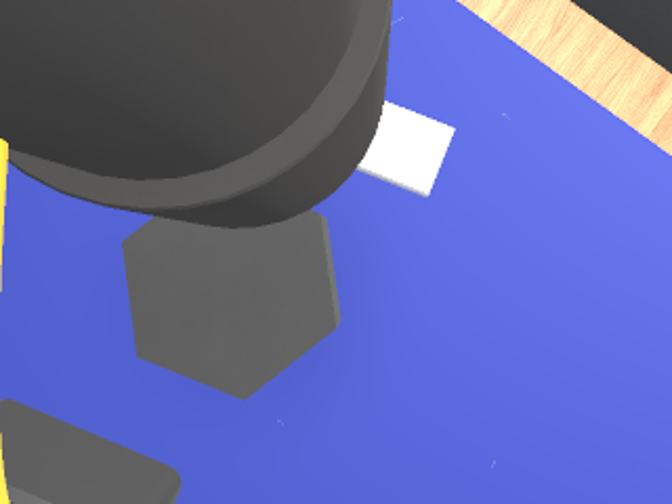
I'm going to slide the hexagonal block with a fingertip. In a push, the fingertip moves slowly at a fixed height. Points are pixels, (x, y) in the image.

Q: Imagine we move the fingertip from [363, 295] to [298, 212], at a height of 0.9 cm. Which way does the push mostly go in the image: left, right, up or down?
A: up

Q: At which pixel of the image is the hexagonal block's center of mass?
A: [238, 283]

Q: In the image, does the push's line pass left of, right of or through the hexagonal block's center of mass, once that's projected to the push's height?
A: Right of it

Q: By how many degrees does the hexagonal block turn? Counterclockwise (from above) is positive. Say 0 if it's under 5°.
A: 23
